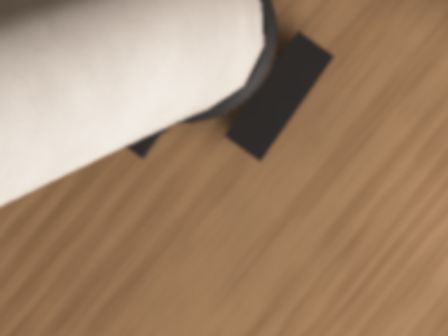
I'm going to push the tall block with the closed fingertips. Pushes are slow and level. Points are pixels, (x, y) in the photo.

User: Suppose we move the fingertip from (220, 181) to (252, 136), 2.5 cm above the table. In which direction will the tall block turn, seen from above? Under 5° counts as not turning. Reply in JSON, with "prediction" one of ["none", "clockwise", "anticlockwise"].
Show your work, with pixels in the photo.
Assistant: In the photo, it goes mostly up.
The center of mass is at (280, 95).
The push's line passes through the center of mass.
Pushing up, through the center of mass, slides it with almost no turn.
Answer: {"prediction": "none"}
